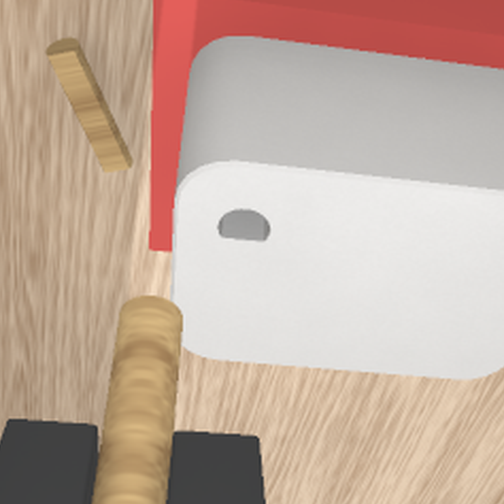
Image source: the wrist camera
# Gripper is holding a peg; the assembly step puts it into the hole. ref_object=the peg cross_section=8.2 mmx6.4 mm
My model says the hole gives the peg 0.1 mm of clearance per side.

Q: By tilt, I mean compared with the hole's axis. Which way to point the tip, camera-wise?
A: Toward the camera.

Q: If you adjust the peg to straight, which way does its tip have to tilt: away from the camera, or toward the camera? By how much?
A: Toward the camera, 2 degrees

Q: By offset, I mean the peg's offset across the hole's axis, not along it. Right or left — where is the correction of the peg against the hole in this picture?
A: Right

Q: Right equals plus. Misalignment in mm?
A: -12.1 mm

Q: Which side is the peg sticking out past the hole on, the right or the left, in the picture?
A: left

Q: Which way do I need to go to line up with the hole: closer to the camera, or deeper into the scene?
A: Deeper into the scene.
